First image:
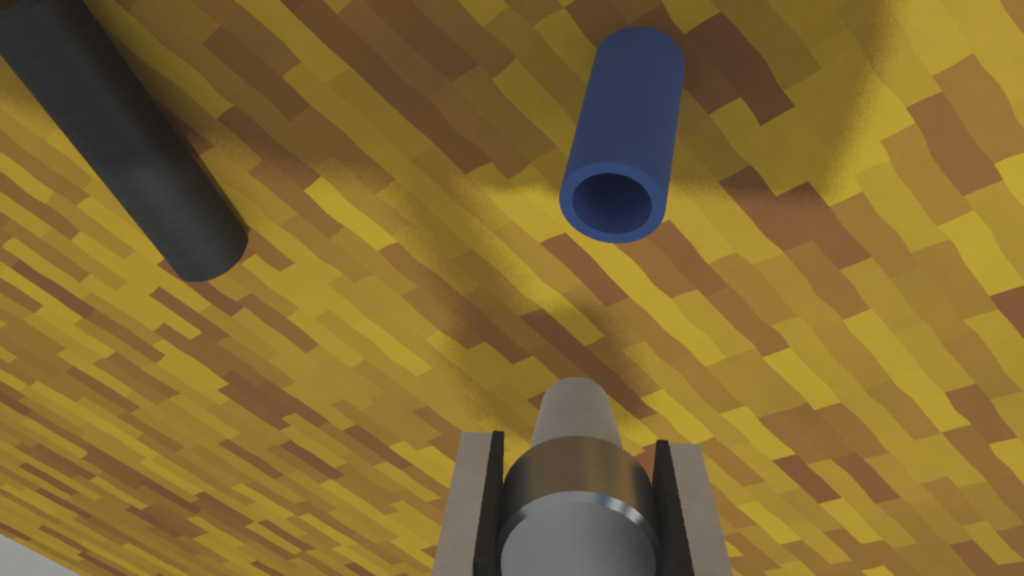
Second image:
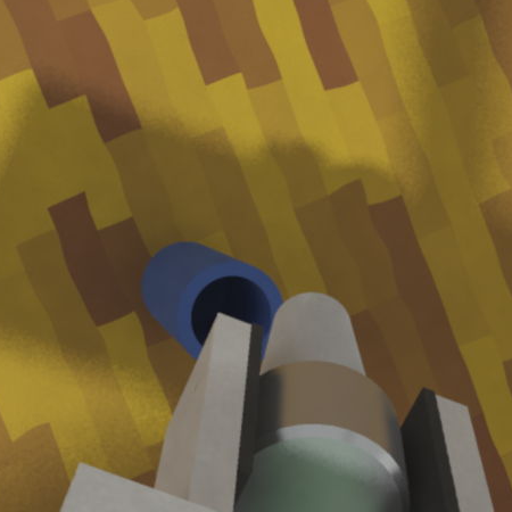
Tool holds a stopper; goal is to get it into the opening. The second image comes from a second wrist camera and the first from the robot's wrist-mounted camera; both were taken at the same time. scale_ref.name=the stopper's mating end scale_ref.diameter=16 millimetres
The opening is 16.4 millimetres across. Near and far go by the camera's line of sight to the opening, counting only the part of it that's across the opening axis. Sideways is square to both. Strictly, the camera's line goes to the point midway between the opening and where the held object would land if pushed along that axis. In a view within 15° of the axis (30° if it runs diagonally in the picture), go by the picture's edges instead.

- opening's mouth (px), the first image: (611, 204)
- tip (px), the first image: (575, 407)
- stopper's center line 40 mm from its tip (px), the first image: (577, 556)
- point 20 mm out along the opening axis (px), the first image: (598, 273)
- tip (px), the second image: (311, 326)
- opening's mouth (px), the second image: (231, 316)
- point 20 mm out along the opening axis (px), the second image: (256, 333)
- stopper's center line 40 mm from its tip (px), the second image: (313, 497)
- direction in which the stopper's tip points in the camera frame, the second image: [0.06, -0.37, 0.93]
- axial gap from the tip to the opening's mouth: 47.2 mm
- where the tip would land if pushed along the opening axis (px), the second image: (240, 288)
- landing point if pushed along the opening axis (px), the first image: (610, 225)
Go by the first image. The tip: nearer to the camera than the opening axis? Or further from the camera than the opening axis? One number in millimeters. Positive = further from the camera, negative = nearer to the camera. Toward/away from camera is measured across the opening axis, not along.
5.9
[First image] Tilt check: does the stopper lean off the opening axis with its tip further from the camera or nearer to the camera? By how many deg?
further, 26 deg
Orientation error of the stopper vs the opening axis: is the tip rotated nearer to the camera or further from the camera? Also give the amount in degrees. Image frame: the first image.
further, 26 deg
